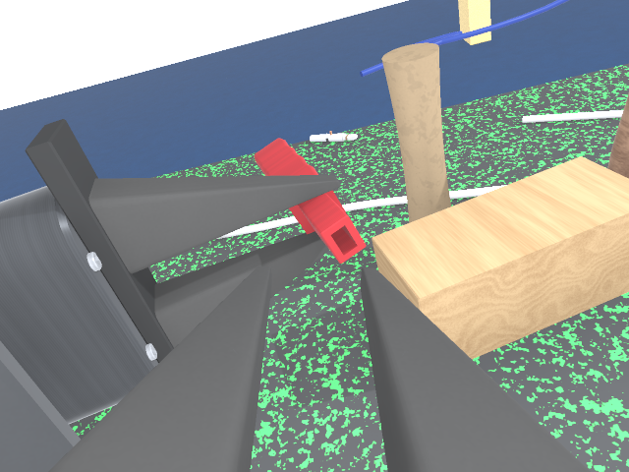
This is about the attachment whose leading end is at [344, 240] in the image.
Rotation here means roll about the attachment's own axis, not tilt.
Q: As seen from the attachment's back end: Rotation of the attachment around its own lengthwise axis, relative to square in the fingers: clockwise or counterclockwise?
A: Clockwise
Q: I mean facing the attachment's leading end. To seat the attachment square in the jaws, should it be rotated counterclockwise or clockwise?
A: Clockwise
